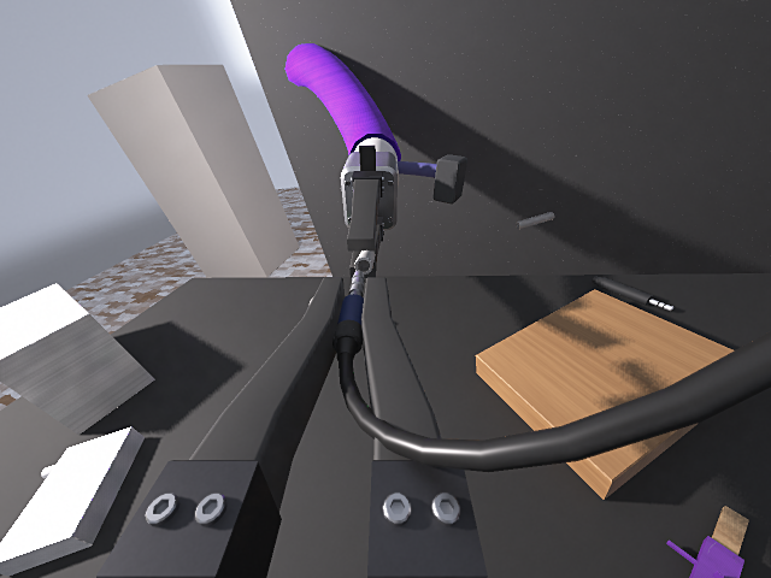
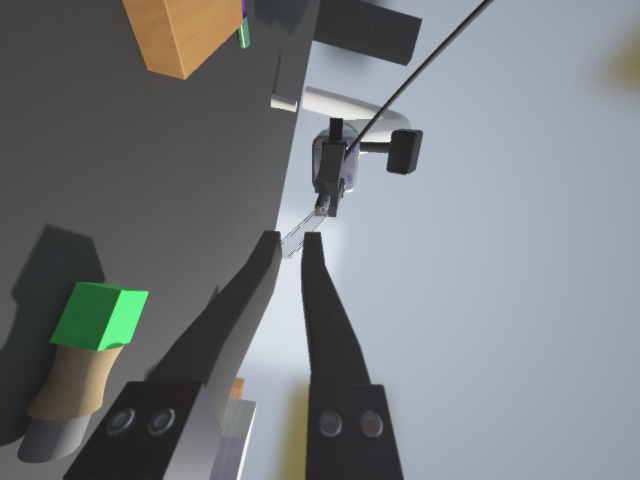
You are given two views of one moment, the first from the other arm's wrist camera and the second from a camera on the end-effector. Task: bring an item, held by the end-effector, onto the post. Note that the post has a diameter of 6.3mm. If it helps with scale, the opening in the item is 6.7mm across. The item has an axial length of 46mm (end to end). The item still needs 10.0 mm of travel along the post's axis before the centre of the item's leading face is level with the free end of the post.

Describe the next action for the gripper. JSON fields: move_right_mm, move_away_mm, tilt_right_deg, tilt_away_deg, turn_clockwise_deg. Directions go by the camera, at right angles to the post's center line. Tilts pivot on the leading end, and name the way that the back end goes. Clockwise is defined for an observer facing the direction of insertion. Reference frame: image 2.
{"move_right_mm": 0.4, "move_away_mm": 1.5, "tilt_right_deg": 16, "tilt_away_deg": -5, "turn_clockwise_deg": 0}
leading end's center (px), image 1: (363, 266)
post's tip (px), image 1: (359, 274)
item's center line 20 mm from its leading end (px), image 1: (365, 260)
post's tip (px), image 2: (323, 210)
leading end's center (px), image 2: (321, 214)
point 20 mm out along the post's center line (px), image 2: (319, 223)
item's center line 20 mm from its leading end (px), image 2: (307, 227)
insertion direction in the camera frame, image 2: [0.12, -0.51, 0.85]
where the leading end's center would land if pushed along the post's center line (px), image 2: (323, 207)
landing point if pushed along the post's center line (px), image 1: (362, 275)
